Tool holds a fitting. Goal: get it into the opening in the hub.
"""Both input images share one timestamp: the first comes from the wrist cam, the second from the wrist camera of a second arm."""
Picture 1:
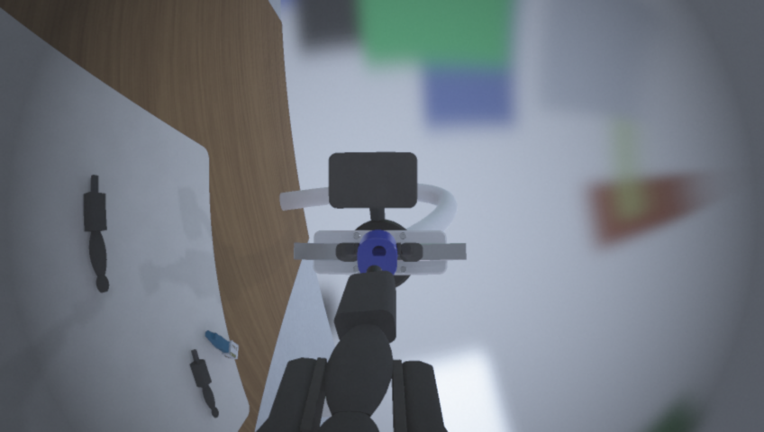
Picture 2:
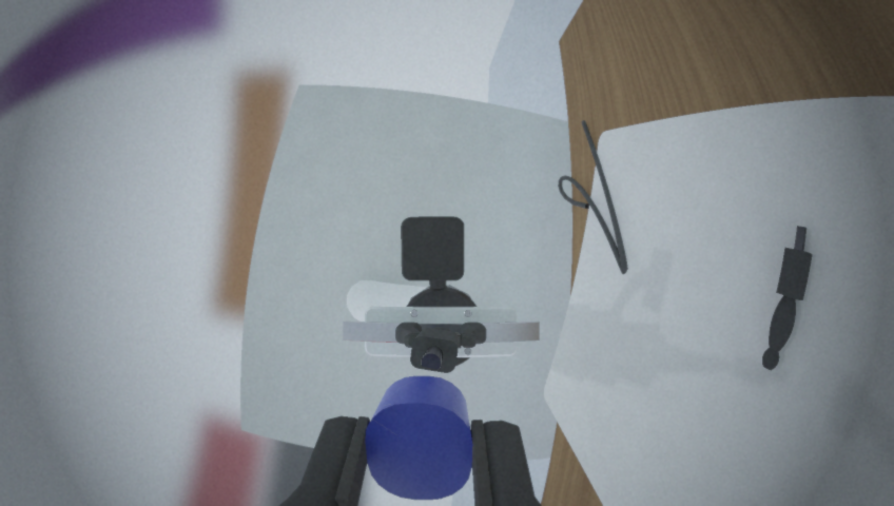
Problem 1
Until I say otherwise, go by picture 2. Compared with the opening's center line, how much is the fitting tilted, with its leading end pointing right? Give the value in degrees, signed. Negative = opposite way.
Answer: -2.5
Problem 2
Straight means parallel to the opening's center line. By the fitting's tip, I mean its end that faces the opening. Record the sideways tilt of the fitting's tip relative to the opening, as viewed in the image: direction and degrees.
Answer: Left, 2.5°
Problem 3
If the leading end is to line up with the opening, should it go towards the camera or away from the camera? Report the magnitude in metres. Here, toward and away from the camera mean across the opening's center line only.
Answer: Away, 0.002 m
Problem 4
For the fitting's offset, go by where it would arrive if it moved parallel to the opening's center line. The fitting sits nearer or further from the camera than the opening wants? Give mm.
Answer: Nearer, 2 mm.
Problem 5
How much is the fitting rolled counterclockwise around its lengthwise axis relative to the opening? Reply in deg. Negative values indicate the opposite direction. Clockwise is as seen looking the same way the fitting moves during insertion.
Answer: +8.5
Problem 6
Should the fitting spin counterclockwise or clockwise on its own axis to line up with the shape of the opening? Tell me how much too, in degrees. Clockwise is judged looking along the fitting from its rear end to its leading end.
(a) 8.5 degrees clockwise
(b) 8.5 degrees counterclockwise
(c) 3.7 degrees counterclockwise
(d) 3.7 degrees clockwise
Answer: a
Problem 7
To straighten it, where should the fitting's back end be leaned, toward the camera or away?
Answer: It should be leaned toward the camera.
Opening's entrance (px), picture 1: (379, 252)
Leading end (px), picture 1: (374, 272)
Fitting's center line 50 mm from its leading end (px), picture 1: (359, 364)
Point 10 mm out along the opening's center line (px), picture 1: (378, 259)
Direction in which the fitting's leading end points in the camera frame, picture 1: [0.04, -0.24, 0.97]
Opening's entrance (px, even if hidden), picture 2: (420, 403)
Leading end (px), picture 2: (431, 362)
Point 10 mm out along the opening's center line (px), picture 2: (423, 388)
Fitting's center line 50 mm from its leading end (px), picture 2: (440, 338)
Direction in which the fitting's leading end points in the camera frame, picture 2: [-0.03, -0.11, -0.99]
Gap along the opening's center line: 0.029 m
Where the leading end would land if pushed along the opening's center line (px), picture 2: (425, 397)
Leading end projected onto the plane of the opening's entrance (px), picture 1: (376, 249)
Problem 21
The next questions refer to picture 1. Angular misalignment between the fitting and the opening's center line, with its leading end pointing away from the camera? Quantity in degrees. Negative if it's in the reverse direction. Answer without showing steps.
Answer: -3.2
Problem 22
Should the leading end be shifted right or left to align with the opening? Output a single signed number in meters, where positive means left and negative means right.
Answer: -0.001
